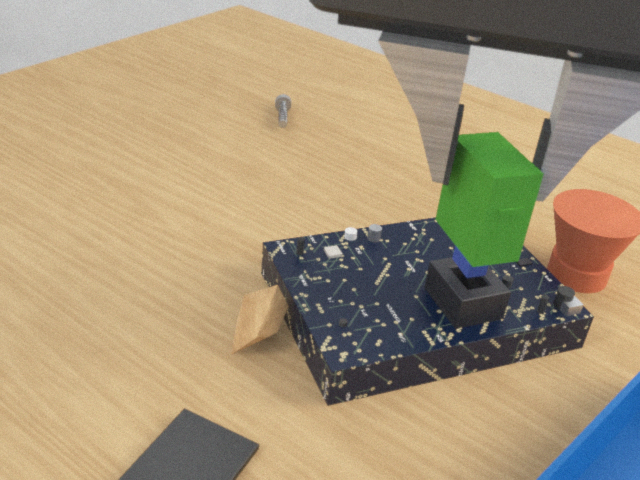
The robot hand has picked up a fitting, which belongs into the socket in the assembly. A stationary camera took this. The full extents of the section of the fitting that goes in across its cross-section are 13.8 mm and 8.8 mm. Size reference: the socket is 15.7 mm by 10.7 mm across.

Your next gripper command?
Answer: Turn the fitting 3° counterclockwise, as seen from its top. Move the fitting 1 mm right and 2 mm away from the camera. Then slide it straight in.
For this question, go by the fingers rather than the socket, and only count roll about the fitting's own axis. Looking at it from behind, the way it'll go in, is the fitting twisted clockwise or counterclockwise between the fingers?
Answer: counterclockwise
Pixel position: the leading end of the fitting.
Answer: (468, 267)
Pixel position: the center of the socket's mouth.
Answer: (469, 275)
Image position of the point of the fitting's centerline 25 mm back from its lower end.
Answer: (480, 217)
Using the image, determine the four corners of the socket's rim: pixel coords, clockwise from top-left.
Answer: (449, 266), (471, 263), (490, 284), (468, 288)
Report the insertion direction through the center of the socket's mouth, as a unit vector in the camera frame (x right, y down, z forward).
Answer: [-0.08, 0.82, 0.57]
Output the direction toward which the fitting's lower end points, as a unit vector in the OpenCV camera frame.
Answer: [-0.09, 0.82, 0.56]
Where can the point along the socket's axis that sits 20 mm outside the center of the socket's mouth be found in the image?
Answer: (479, 237)
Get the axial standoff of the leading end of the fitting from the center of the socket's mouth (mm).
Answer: 5
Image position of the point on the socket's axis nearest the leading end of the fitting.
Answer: (472, 265)
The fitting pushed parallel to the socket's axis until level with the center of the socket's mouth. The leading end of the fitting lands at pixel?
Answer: (466, 277)
